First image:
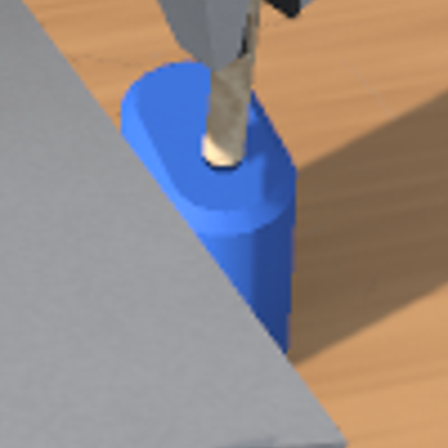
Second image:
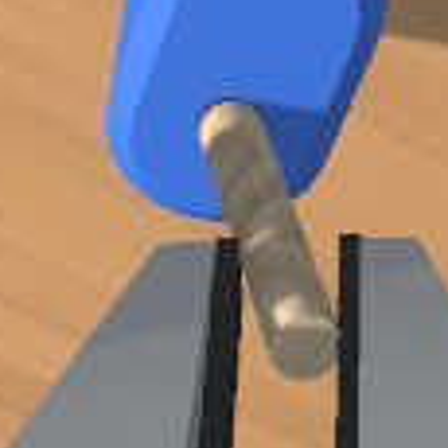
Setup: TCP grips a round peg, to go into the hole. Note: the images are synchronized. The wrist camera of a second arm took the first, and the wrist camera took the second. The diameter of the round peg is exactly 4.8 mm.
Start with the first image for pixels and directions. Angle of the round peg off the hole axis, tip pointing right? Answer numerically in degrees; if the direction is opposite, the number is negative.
-5

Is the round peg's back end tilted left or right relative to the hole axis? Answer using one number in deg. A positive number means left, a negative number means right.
-5

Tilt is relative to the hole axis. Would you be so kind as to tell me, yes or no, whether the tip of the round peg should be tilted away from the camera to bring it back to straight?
Yes

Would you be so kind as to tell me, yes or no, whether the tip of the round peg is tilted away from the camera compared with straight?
No

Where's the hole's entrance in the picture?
[224, 156]

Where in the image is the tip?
[223, 152]

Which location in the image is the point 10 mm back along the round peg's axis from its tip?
[231, 85]

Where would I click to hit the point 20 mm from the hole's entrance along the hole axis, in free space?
[222, 39]

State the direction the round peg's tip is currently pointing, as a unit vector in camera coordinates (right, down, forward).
[0.01, 0.84, 0.54]

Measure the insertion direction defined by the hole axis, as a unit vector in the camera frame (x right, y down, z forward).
[0.13, 0.72, 0.68]

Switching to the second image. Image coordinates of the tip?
[231, 130]

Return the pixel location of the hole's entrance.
[232, 126]

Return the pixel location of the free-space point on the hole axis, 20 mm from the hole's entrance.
[219, 280]

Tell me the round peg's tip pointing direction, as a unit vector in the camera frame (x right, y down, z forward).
[-0.25, -0.50, 0.83]

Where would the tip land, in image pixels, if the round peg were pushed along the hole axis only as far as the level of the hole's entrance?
[232, 125]

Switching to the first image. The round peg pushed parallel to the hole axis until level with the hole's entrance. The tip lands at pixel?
[223, 156]
